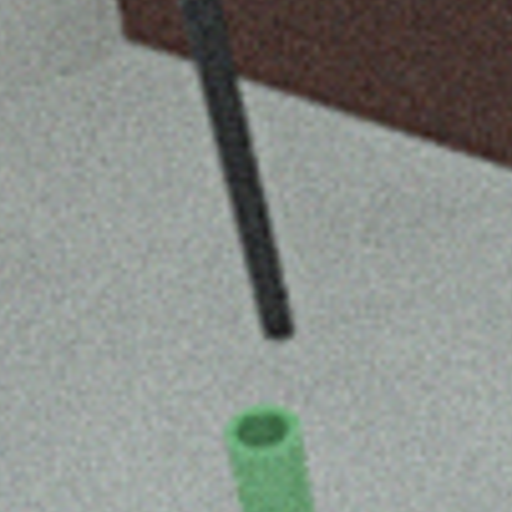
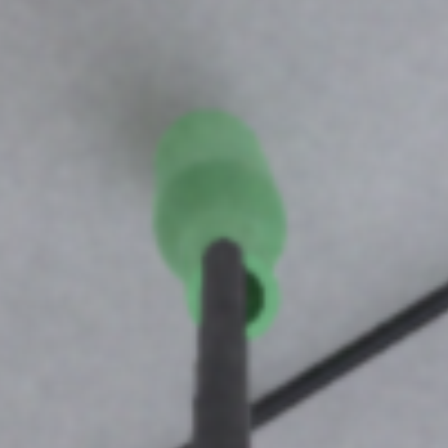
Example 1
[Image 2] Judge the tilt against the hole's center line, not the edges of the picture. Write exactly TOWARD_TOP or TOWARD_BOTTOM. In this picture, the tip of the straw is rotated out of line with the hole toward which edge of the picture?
TOWARD_TOP
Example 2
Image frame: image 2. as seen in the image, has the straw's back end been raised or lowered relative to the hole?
it's been lowered.
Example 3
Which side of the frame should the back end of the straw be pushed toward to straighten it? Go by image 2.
Right
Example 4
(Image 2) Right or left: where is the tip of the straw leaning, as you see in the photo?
right
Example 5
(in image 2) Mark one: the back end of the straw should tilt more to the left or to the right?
right
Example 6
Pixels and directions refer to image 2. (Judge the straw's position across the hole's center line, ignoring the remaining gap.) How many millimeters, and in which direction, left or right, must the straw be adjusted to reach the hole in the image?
1 mm, right
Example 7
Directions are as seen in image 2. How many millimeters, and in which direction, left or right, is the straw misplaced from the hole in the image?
1 mm, left
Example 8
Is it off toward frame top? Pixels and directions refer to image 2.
Yes
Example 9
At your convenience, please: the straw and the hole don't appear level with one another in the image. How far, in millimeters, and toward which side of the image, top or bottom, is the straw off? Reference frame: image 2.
Toward the top, 6 mm
